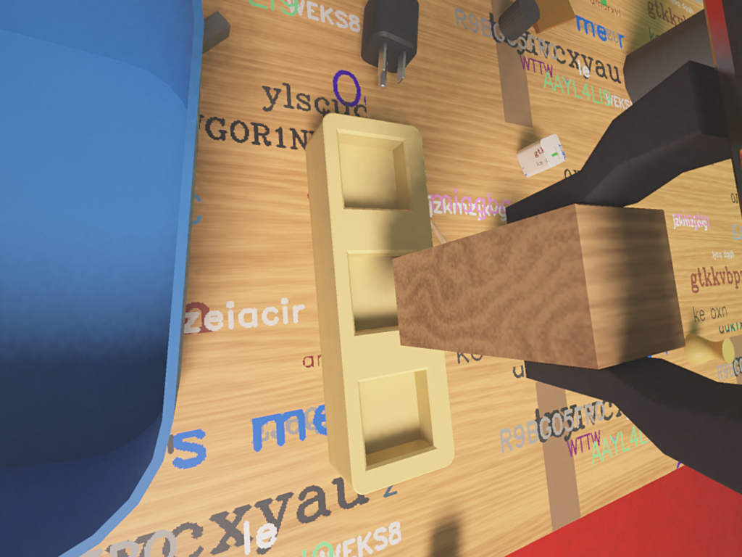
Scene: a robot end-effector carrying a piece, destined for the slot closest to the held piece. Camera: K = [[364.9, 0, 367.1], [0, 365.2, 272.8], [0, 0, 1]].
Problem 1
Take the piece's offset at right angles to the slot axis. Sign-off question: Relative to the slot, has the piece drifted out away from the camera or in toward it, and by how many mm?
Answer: Out away from the camera, 9 mm
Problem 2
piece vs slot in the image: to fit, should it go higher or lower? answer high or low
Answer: high
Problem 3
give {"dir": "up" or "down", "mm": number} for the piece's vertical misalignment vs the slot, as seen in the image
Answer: {"dir": "down", "mm": 6}
